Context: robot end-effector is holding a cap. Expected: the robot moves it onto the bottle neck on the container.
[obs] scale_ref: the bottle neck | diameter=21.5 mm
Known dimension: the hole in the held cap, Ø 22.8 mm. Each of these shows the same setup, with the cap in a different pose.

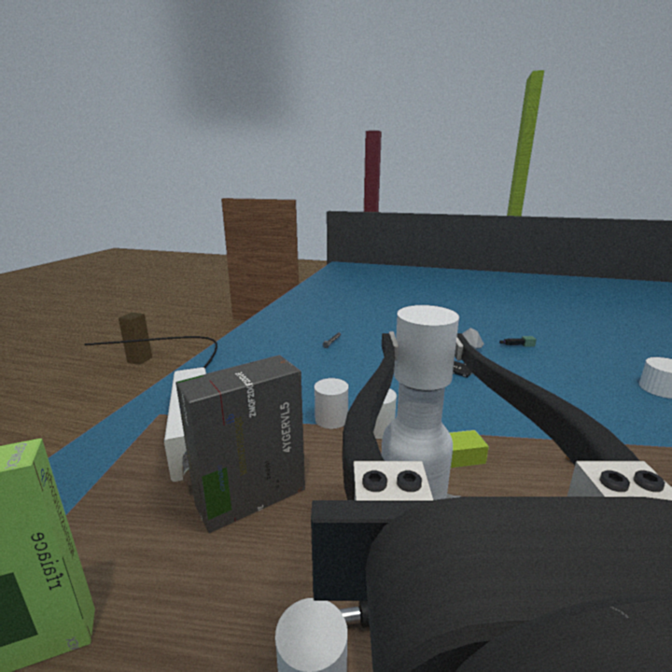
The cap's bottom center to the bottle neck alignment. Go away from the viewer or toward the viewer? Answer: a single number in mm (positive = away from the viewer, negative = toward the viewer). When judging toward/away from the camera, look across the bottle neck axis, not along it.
0.0
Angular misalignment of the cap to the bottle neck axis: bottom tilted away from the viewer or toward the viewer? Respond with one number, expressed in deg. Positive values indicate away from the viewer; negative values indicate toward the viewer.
0.0
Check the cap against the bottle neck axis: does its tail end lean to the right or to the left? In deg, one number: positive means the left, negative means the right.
0.0
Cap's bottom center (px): (422, 376)

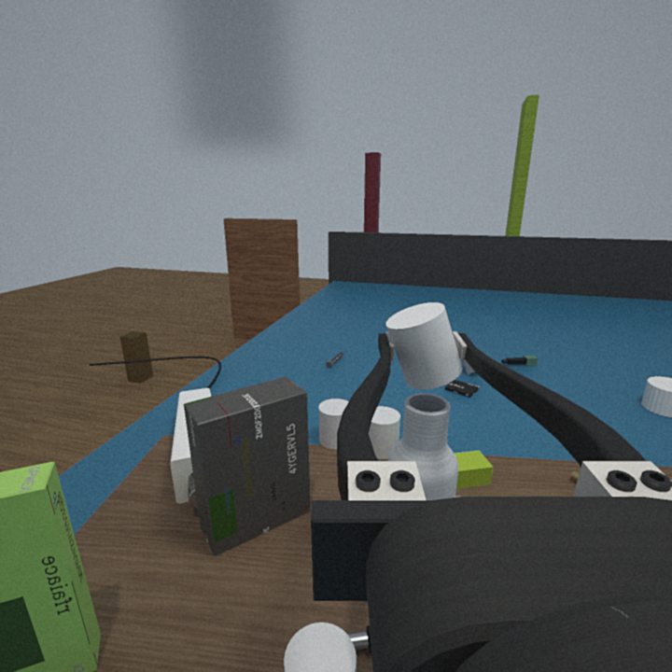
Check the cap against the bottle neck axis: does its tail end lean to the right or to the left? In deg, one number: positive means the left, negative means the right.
+19.6
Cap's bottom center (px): (433, 374)

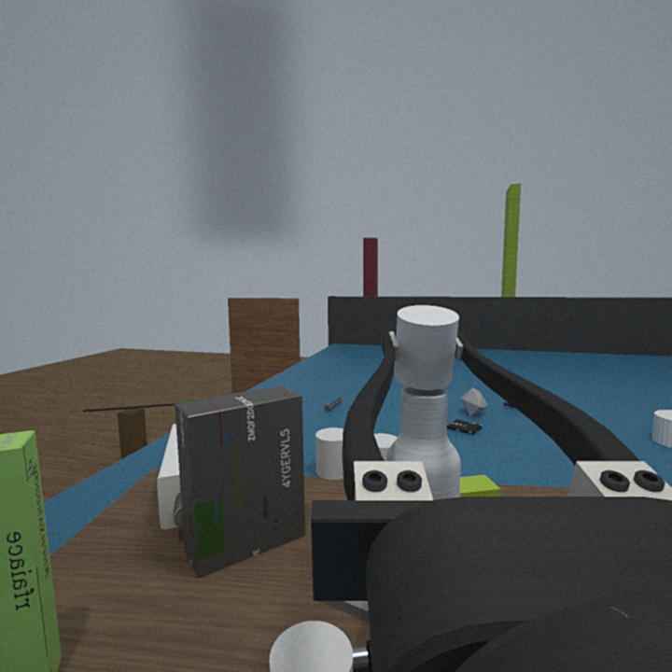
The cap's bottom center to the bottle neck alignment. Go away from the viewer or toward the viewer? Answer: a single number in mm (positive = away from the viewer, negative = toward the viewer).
-1.7
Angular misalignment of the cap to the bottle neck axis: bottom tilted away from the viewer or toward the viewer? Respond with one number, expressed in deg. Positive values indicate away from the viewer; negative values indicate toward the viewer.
+13.2
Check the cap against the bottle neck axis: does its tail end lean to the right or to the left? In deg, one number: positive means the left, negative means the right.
-3.4
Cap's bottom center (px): (422, 376)

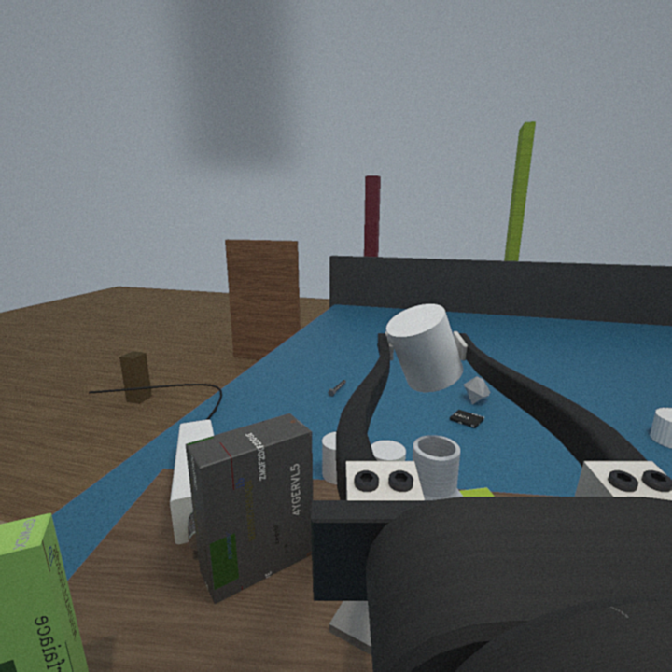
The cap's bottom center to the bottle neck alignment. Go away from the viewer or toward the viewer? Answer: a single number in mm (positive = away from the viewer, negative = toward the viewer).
-11.7
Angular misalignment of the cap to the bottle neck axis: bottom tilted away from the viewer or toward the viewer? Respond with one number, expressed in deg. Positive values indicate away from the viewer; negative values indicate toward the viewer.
+15.1
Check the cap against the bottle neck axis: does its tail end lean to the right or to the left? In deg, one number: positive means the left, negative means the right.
+19.4
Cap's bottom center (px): (434, 374)

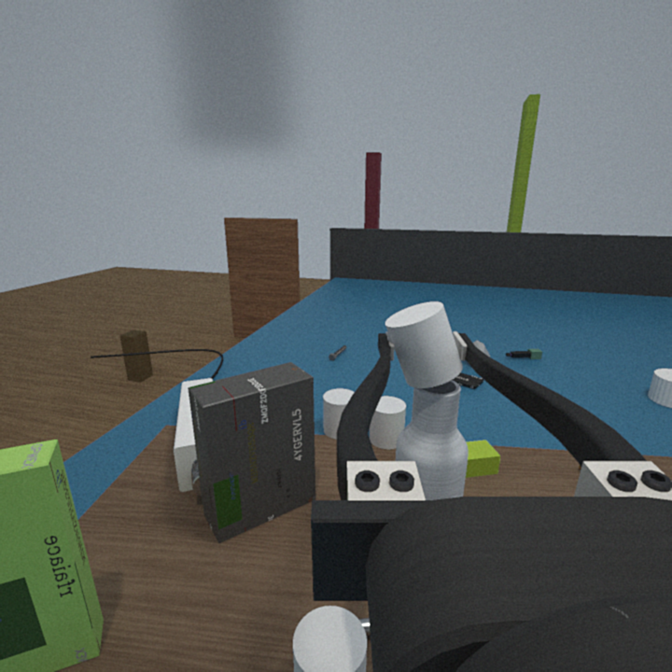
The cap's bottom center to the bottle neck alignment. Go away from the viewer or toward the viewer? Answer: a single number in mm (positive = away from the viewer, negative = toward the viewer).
+0.7
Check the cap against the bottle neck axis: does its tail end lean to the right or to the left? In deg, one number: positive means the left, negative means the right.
+21.1
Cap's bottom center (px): (434, 373)

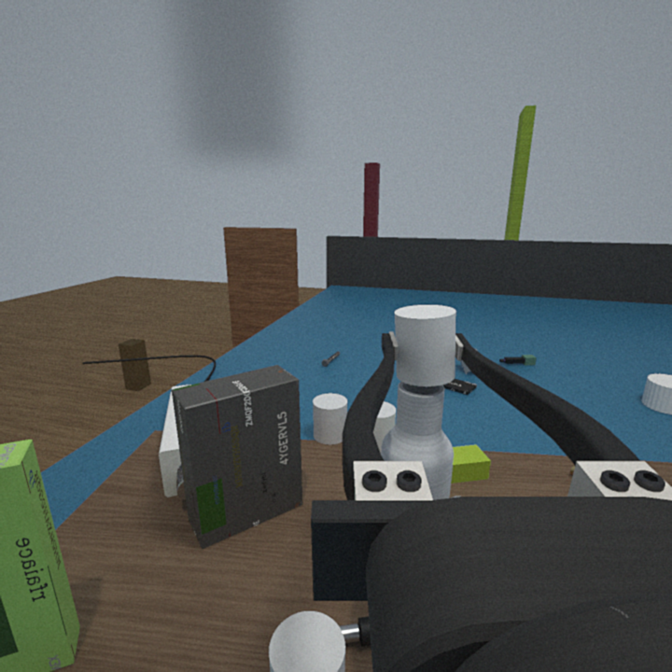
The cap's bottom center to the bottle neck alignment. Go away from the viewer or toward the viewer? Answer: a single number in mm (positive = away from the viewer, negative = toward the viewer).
-1.8
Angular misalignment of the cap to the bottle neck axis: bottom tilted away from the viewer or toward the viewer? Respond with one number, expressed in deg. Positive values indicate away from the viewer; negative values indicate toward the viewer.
-1.2
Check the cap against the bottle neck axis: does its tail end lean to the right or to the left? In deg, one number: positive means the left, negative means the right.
+4.2
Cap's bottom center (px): (425, 375)

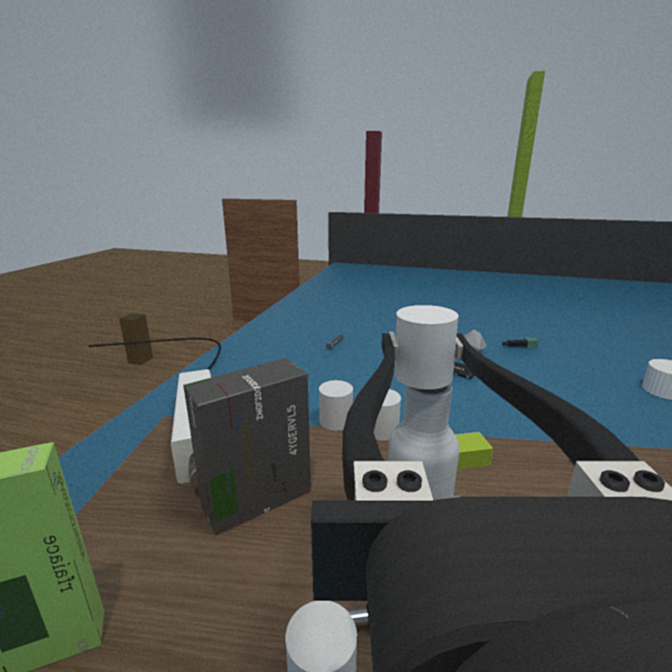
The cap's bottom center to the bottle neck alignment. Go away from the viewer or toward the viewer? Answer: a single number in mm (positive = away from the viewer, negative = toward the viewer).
+1.6
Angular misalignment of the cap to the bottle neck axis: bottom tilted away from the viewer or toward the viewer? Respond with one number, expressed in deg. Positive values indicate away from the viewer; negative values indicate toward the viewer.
-0.9
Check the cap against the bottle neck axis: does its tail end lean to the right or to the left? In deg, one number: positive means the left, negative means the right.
+1.4
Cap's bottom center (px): (423, 376)

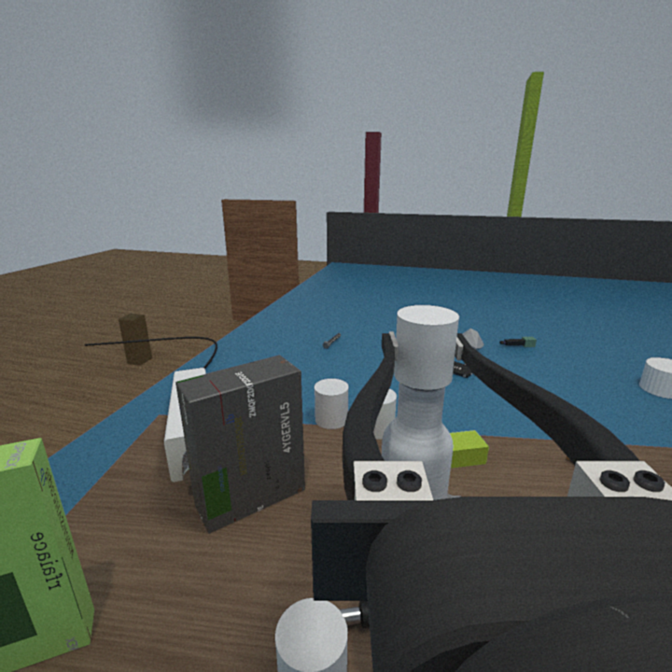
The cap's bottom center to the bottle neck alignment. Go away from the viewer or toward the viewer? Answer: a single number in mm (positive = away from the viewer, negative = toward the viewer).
0.0
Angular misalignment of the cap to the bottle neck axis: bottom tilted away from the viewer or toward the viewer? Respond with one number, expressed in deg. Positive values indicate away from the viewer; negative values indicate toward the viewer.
-0.3
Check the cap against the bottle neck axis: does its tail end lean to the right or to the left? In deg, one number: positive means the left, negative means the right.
+0.2
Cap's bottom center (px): (422, 376)
